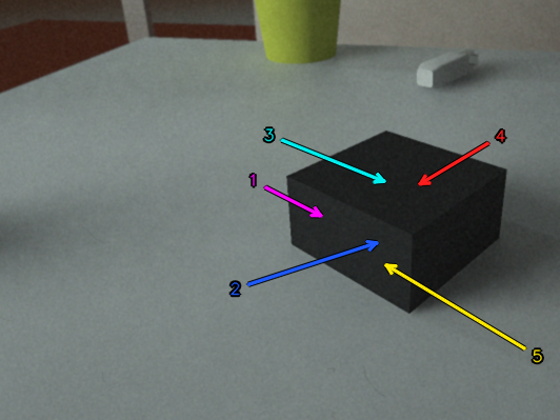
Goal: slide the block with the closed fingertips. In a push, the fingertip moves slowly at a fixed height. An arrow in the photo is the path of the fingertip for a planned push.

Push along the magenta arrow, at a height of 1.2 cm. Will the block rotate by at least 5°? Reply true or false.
true
